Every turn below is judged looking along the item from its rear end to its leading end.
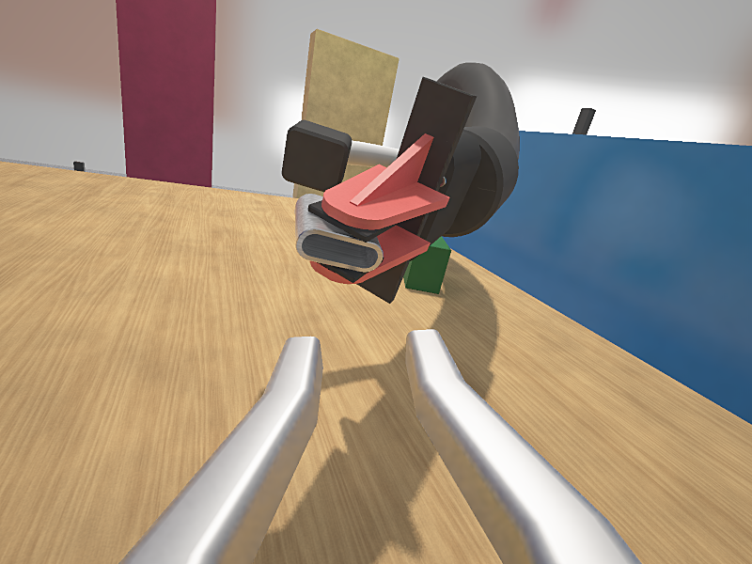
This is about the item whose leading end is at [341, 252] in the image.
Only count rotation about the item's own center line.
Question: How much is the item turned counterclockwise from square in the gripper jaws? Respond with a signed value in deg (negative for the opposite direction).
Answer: +6.1
